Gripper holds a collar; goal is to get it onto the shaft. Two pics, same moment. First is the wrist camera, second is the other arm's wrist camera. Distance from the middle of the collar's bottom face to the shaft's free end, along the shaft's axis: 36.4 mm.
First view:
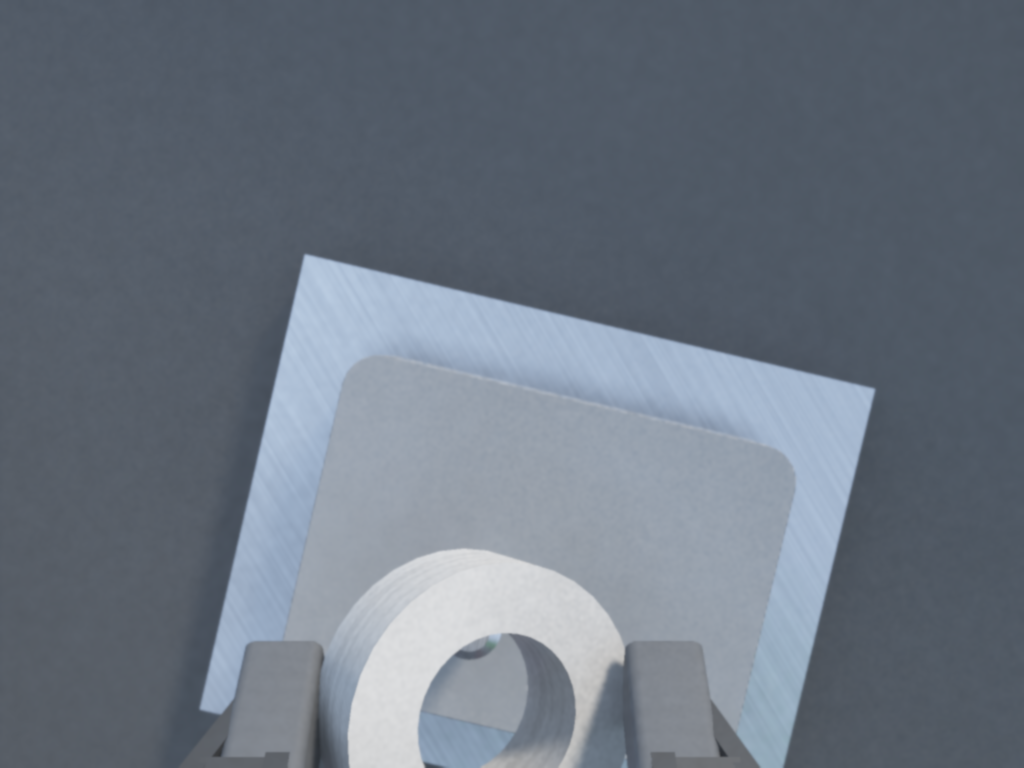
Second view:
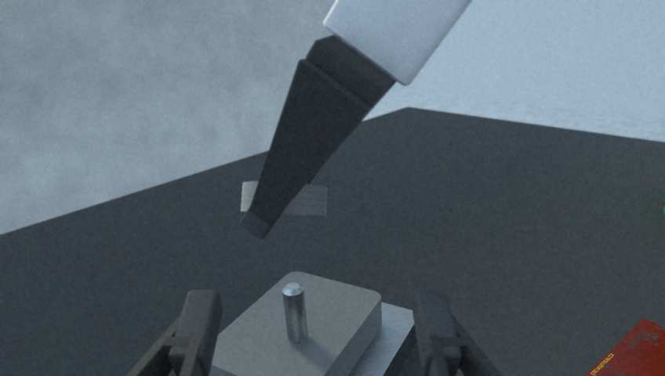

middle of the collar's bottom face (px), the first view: [455, 695]
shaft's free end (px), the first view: [469, 630]
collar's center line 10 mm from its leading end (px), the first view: [490, 715]
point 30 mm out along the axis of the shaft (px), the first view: [461, 684]
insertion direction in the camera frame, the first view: [0.00, -0.02, 1.00]
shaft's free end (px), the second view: [292, 286]
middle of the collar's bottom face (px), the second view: [283, 214]
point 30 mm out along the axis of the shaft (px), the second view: [286, 227]
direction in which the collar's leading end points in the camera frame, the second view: [-0.05, 1.00, -0.07]
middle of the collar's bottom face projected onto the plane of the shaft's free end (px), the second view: [291, 286]
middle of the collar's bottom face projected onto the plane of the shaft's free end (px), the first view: [466, 627]
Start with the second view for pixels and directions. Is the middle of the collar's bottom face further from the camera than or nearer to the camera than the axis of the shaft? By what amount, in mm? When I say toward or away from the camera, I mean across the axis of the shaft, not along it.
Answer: 0 mm
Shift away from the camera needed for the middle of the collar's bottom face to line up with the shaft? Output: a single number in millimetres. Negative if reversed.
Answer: 0
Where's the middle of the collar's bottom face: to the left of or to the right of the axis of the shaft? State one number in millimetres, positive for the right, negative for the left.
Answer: -1
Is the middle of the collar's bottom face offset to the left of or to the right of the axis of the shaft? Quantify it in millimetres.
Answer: 1 mm left
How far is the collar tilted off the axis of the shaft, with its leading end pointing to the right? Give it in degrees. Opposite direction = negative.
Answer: -9
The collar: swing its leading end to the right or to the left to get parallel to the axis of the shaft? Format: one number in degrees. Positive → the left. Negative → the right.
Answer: -9
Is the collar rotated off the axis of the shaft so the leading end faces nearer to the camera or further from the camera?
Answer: nearer
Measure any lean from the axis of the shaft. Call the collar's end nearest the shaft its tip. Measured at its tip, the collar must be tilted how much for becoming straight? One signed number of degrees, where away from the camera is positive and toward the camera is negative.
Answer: +25°
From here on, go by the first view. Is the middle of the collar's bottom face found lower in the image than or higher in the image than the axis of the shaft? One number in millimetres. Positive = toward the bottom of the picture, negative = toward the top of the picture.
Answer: 0
